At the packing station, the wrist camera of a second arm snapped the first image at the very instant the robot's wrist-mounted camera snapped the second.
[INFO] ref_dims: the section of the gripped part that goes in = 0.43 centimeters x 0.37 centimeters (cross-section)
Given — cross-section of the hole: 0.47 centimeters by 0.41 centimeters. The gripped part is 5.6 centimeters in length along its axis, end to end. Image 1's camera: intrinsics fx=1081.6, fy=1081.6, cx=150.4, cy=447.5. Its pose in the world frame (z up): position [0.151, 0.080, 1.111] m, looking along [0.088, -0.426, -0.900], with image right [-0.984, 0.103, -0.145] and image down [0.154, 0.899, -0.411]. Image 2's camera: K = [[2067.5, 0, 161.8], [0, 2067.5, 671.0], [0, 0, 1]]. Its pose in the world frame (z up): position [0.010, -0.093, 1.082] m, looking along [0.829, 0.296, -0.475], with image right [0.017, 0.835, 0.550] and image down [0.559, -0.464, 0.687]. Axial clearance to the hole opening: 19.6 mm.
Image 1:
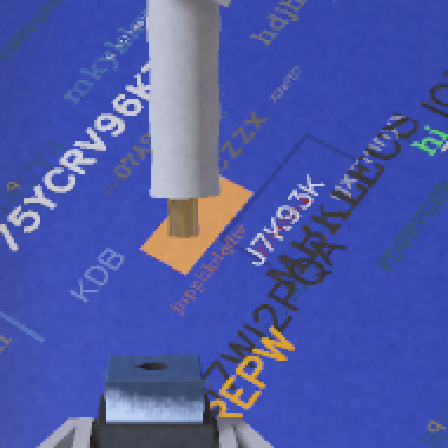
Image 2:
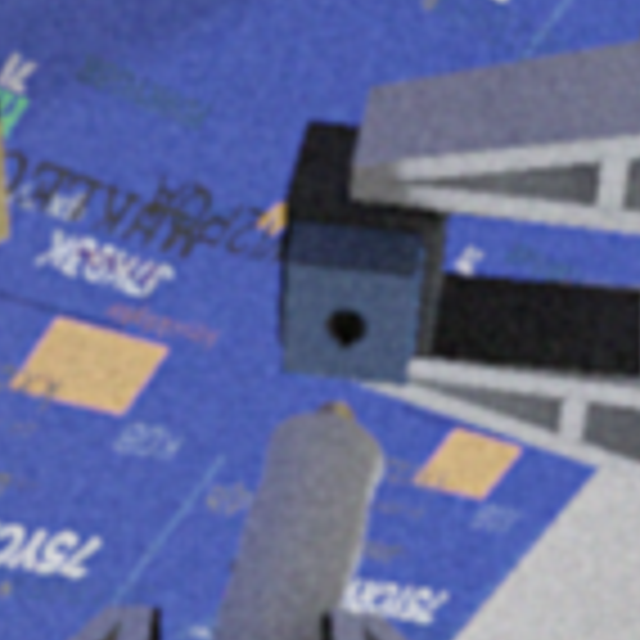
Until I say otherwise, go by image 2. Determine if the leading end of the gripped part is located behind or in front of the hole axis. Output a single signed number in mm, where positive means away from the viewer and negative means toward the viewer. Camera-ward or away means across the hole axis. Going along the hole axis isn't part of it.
-4.7
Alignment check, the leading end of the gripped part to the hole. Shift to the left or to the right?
left
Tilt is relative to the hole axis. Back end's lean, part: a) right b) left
b
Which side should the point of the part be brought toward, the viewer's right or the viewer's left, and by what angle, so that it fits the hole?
The viewer's left, 2°
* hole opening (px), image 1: (154, 366)
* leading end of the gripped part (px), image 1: (185, 236)
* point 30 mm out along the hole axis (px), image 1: (153, 160)
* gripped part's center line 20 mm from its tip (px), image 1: (184, 87)
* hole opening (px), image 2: (346, 326)
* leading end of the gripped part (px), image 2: (335, 415)
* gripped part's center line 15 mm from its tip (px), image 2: (306, 523)
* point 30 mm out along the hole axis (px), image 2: (300, 523)
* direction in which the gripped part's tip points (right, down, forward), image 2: [0.23, -0.71, 0.66]
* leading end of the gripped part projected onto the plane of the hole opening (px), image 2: (364, 290)
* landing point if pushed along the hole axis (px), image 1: (184, 368)
